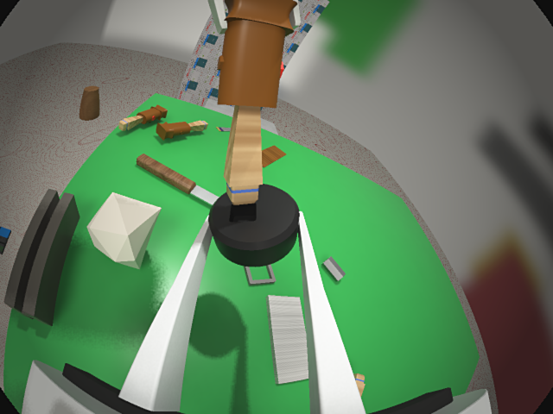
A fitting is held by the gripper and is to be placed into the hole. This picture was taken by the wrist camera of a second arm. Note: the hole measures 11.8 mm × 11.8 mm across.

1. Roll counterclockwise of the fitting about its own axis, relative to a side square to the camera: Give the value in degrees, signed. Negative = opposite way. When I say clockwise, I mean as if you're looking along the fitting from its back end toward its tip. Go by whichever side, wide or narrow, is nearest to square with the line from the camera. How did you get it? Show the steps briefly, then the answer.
Across its tip, its midline runs from [230, 200] to [252, 198]
Square to the camera, that would run from [230, 198] to [252, 199]
So it's rolled about 16° counterclockwise
Answer: 16
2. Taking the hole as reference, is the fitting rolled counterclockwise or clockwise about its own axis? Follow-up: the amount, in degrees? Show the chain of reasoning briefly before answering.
Across its tip, its midline runs from [230, 200] to [252, 198]
Matched to the hole, that would run from [230, 198] to [252, 199]
So it's rolled about 19° counterclockwise
Answer: Counterclockwise, 19°
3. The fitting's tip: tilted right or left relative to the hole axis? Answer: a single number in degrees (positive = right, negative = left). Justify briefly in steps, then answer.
Tip at [241, 199]
50 mm back along its center line: [249, 79]
If it were straight, that would be at [228, 80]
The difference has a component of 22.9 px right
At about 2.91 px/mm, that's 22.9 / 2.91 = 7.9 mm
Its back end leans asin(7.9 / 50) = 9° that way, so its tip points left
Answer: -9
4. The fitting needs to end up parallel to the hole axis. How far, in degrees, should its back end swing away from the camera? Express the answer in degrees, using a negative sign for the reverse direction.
-14
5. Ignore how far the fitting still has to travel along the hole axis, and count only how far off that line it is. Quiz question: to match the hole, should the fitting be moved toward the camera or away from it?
Toward it
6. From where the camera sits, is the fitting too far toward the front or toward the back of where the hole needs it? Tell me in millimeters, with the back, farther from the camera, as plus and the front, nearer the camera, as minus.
+1.4 mm
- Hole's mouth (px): [242, 211]
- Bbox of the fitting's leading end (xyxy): [228, 193, 255, 205]
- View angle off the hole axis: 46°
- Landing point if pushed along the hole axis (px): [243, 209]
